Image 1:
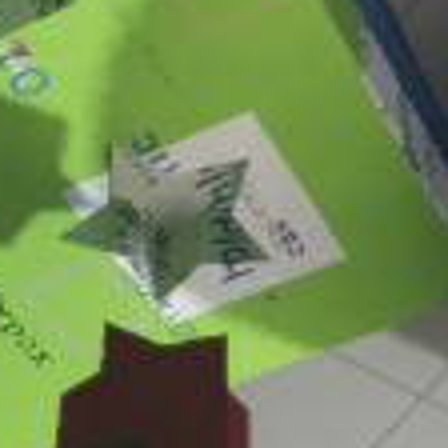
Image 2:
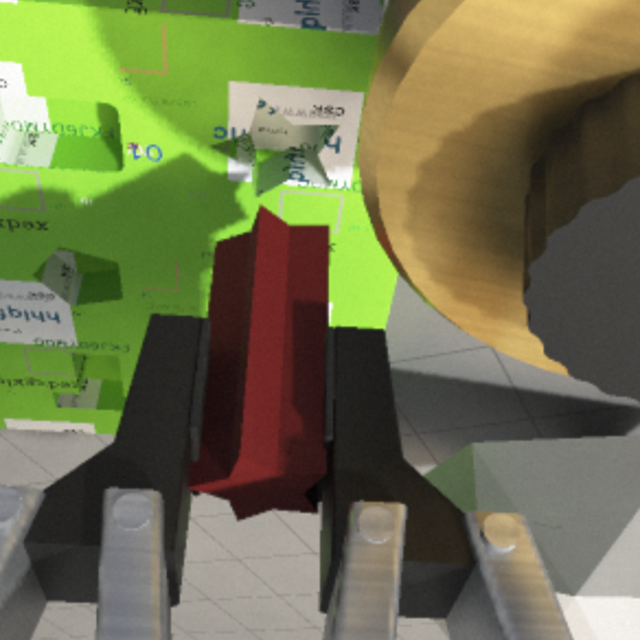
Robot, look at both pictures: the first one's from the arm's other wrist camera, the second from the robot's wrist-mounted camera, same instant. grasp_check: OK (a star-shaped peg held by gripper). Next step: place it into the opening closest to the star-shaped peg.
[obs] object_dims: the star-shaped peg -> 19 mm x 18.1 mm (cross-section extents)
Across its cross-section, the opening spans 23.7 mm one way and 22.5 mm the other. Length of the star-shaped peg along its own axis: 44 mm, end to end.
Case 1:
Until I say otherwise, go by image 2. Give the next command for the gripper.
It's lined up and straight, so slide it straight in.
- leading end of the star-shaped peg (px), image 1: (158, 382)
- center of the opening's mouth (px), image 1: (168, 223)
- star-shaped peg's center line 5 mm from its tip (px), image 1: (156, 421)
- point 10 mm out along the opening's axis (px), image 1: (165, 290)
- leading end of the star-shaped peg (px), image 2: (277, 246)
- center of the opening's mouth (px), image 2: (279, 152)
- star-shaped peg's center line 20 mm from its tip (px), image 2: (271, 345)
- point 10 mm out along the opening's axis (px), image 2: (276, 192)
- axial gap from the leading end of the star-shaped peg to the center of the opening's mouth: 22 mm
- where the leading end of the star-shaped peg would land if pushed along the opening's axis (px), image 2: (283, 155)
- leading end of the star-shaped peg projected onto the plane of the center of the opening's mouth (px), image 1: (166, 230)
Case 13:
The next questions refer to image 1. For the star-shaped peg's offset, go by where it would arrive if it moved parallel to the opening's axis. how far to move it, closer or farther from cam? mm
closer, 1 mm
